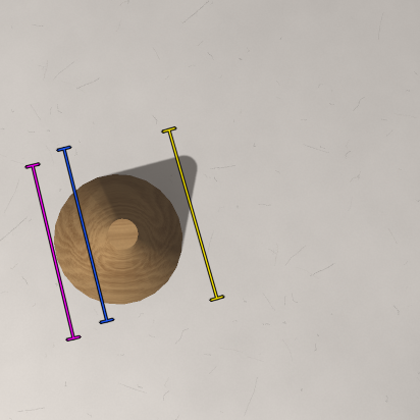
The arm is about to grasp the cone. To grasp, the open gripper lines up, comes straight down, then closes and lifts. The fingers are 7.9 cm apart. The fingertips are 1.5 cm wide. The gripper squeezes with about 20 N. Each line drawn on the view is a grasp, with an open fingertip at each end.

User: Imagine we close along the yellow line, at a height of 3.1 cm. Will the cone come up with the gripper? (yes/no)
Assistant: no
